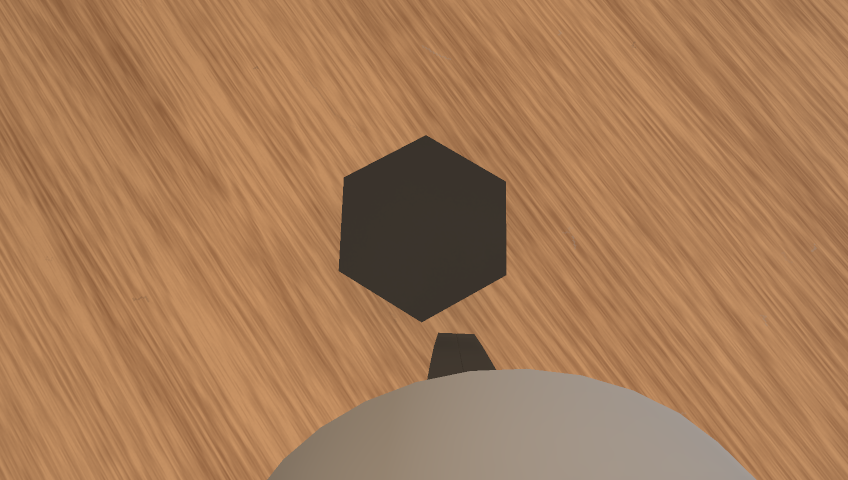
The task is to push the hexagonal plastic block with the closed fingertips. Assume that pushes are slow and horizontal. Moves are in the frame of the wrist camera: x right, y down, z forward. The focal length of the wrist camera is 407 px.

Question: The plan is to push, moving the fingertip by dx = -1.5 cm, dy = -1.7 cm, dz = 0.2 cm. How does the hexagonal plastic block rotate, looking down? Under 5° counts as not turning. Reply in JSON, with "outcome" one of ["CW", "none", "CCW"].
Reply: {"outcome": "CW"}

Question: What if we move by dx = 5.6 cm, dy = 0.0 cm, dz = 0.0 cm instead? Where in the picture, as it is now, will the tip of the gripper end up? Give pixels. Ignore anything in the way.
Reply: (618, 340)
